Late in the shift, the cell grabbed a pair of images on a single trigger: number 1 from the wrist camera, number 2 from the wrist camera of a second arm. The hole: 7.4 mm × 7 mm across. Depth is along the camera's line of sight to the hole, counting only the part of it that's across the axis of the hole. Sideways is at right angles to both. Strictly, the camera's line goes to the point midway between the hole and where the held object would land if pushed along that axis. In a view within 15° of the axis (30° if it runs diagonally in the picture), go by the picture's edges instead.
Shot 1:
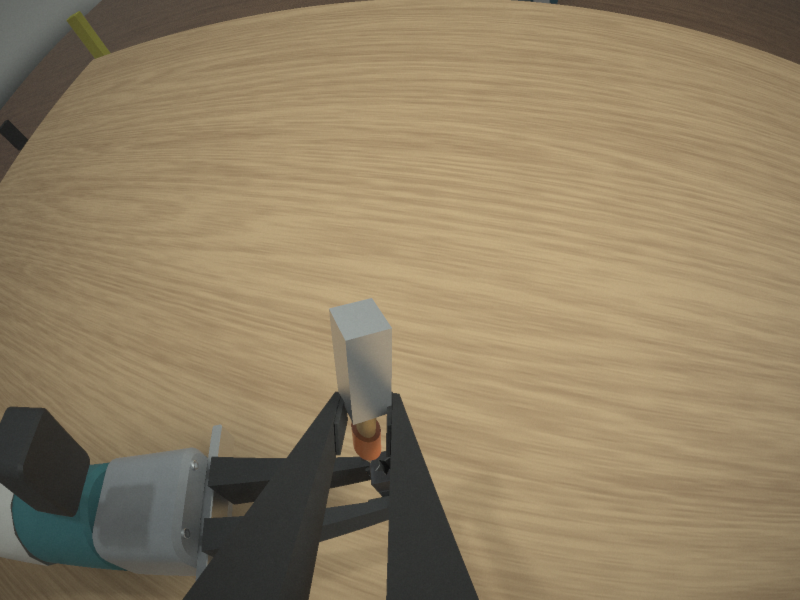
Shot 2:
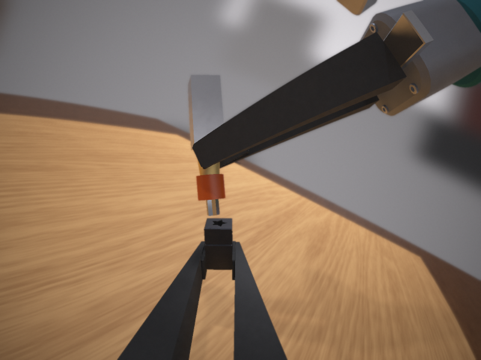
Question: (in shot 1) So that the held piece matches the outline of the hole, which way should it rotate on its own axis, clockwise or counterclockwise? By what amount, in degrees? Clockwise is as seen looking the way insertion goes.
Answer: Clockwise, 17.8°
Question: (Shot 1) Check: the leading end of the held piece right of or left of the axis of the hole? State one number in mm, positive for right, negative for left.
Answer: -3.2
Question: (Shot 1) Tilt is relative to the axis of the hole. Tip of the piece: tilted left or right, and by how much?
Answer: Left by 17.7°
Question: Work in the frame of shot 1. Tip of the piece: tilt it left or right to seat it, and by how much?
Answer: Right by 17.7°
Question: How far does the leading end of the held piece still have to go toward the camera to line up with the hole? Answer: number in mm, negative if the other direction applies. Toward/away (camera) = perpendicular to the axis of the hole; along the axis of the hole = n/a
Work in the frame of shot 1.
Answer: +3.9
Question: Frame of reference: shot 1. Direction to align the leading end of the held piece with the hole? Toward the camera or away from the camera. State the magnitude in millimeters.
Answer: Toward, 3.9 mm
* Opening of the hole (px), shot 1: (385, 465)
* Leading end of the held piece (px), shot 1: (367, 457)
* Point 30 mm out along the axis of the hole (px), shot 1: (357, 428)
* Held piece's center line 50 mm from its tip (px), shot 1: (361, 360)
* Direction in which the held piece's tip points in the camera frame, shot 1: [-0.02, 0.81, 0.59]
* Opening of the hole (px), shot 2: (218, 222)
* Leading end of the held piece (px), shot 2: (213, 215)
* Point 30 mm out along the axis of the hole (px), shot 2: (217, 161)
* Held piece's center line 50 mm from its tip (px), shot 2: (205, 109)
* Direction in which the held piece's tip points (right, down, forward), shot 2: [0.09, 1.00, -0.04]
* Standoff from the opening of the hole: 6.0 mm
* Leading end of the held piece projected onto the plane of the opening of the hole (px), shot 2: (213, 226)
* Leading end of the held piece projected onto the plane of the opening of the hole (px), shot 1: (373, 463)
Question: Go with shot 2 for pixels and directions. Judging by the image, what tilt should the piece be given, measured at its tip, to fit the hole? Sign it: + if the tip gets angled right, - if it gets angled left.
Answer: -3.6°
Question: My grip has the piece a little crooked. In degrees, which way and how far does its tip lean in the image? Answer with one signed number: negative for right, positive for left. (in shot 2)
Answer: -3.6°
